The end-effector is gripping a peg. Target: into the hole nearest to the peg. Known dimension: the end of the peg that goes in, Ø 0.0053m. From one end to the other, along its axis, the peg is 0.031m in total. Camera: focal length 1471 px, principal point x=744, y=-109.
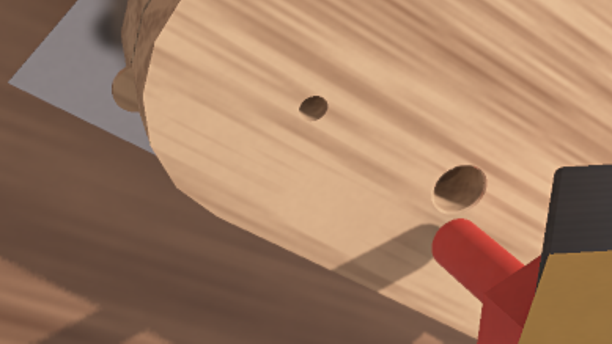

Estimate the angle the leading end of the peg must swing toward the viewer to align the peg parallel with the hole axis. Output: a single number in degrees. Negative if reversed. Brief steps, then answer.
Leading end at x=455, y=242
10 mm back along its center line: x=499, y=280
If it were straight, that would be at x=490, y=300
The difference has a component of 9.4 px toward the viewer
At about 7.57 px/mm, that's 9.4 / 7.57 = 1.2 mm
Its back end leans asin(1.2 / 10) = 7° that way, so its leading end points away from the viewer
So: 7
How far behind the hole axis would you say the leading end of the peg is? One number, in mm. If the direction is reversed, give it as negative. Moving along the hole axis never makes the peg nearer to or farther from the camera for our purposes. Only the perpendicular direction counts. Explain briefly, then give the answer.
Leading end at x=455, y=242, hole at x=459, y=189
Gap along the axis ≈ 2.5 mm
Pushed straight in, it lands at x=447, y=229
Its miss has a component of 26.3 px away from the viewer
Scale that way ≈ 7.43 px/mm
Offset = 26.3 / 7.43 = 3.5 mm
So: 3.5
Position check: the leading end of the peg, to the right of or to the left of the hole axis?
left
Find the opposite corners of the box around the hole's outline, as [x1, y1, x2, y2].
[433, 166, 484, 212]
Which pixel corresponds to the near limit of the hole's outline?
x=448, y=171
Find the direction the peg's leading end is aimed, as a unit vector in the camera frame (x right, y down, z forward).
[-0.59, -0.18, 0.79]
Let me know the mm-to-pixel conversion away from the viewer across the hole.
7.5
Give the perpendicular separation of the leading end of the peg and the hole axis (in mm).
4.7 mm
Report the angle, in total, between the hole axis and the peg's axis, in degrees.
12°
